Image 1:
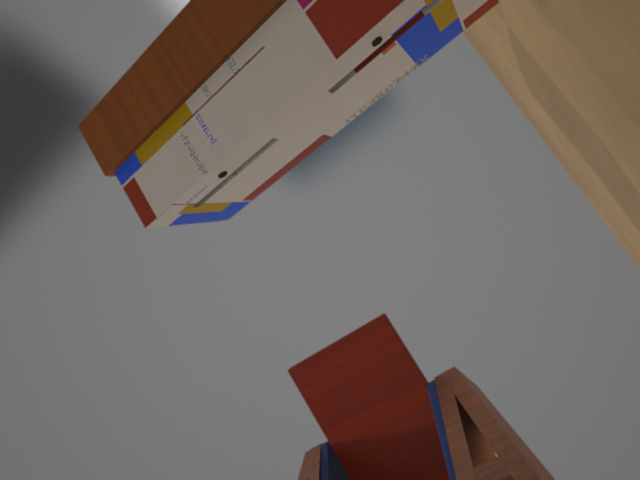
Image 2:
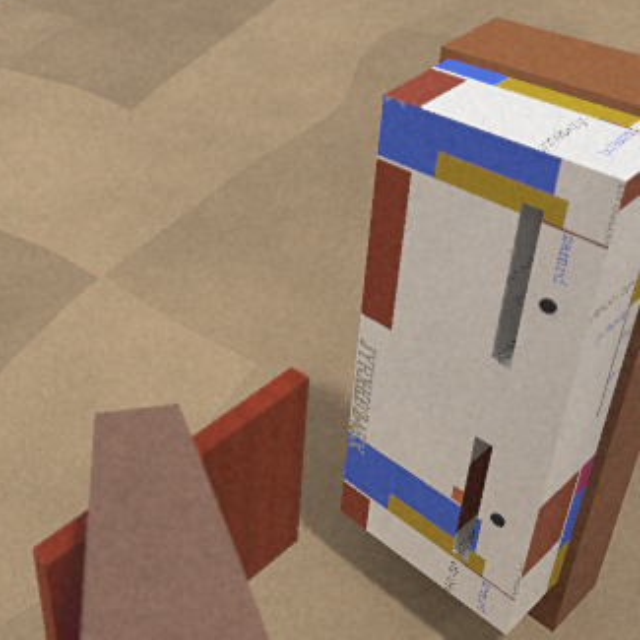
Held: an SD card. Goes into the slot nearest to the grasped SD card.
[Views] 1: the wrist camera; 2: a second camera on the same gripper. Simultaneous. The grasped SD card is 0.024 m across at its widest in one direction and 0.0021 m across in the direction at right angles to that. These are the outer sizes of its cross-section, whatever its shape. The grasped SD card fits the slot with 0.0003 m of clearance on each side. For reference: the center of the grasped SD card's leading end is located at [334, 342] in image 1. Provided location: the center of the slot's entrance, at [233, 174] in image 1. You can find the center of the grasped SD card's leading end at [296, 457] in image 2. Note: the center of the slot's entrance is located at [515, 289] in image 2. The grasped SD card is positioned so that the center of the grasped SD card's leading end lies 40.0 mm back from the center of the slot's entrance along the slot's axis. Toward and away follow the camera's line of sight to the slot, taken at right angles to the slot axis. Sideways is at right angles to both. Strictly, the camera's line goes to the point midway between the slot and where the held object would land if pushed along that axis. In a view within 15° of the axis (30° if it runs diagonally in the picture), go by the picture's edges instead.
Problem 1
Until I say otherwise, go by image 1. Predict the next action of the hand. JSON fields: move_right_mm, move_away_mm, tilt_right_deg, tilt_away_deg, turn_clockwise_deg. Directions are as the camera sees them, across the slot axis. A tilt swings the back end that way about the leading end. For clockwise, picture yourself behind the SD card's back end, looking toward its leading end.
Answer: {"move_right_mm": 0.1, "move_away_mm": -0.1, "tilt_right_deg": 0, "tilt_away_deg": 0, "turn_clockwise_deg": 0}
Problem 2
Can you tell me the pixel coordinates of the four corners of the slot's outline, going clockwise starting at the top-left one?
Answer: [191, 207], [272, 137], [279, 139], [199, 207]
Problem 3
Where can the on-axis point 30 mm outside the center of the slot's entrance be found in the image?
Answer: [308, 298]
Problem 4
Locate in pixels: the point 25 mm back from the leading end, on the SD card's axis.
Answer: [403, 457]
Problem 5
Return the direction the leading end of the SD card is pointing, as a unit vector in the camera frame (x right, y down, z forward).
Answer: [-0.52, -0.84, 0.14]
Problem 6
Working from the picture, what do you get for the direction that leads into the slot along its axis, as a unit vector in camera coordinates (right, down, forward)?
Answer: [-0.52, -0.84, 0.14]
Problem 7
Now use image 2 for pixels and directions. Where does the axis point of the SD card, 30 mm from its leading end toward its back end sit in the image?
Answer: [69, 631]
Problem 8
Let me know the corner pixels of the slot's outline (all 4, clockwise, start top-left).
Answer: [522, 202], [544, 211], [509, 369], [490, 359]
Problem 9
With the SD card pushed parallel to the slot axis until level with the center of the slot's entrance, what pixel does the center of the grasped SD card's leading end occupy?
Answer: [515, 288]
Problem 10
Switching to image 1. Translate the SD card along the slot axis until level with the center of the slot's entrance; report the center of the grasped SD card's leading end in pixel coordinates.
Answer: [233, 175]
